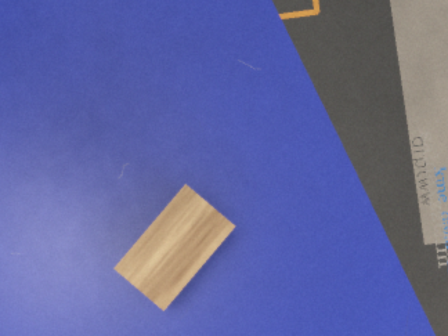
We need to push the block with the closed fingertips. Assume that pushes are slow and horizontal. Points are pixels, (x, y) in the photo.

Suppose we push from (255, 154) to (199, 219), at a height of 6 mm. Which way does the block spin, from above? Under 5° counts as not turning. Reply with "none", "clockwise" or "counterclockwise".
none
